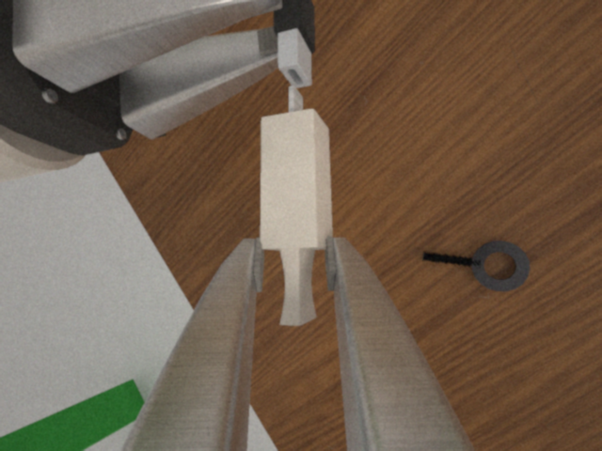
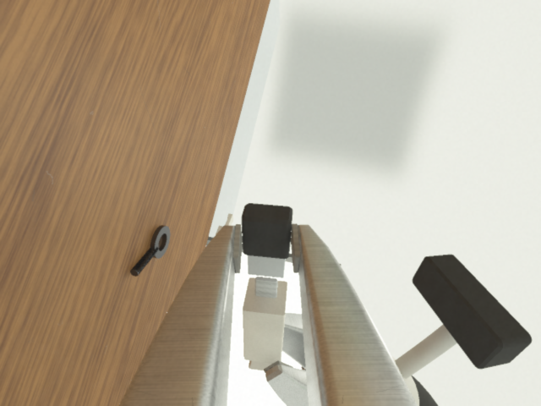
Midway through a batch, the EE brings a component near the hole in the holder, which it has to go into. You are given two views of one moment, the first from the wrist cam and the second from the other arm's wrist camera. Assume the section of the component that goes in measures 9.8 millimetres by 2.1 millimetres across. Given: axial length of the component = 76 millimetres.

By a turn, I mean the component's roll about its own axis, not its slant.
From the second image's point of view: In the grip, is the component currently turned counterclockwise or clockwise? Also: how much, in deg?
clockwise, 21.0°
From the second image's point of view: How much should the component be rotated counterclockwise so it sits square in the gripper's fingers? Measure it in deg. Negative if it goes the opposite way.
21.0
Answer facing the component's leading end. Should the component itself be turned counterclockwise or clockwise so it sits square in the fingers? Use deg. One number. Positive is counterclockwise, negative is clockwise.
21.0
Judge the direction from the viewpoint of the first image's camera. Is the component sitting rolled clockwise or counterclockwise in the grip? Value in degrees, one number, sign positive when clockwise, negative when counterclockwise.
-21.0
